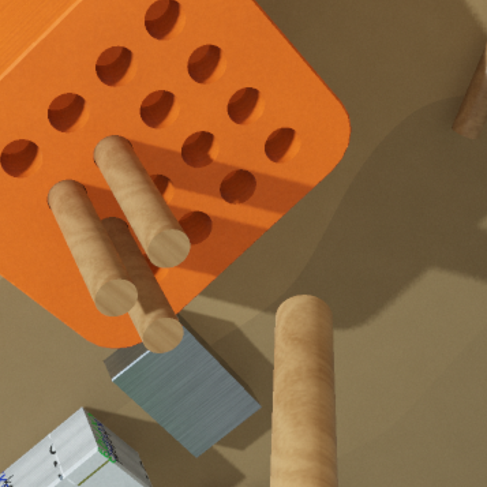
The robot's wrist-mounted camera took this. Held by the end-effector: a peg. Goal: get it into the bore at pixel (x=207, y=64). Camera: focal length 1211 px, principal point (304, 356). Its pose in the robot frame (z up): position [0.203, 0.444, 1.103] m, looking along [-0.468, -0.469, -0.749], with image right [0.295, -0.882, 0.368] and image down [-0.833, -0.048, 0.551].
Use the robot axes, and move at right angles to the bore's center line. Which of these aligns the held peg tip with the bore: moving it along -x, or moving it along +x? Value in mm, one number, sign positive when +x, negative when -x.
+2

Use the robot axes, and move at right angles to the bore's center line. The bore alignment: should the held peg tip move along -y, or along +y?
-y

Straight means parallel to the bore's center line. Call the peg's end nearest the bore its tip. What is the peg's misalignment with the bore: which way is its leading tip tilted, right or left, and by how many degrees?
Right, 22 degrees

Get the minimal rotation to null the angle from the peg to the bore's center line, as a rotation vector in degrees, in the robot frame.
[20, 8, 0]

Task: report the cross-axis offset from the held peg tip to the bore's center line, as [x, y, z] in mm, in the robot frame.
[2.4, -13.5, 0.0]

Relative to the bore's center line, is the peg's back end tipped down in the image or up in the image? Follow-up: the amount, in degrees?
down, 1°
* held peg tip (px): (304, 318)
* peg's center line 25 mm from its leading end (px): (304, 467)
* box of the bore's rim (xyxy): [187, 44, 226, 84]
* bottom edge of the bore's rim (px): (208, 83)
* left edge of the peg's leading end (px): (275, 318)
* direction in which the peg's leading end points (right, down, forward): [0.00, -0.61, 0.79]
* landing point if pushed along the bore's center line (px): (127, 65)
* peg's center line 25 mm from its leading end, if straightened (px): (397, 451)
